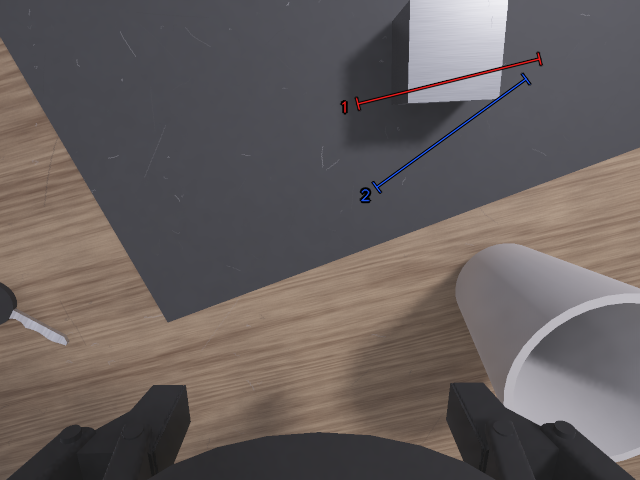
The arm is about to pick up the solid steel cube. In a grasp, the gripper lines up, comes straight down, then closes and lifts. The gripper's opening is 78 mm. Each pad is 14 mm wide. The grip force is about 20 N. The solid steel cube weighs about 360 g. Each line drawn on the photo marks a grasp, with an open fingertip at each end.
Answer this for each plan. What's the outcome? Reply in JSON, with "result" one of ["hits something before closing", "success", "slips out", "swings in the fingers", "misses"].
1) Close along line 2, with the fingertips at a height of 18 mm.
{"result": "slips out"}
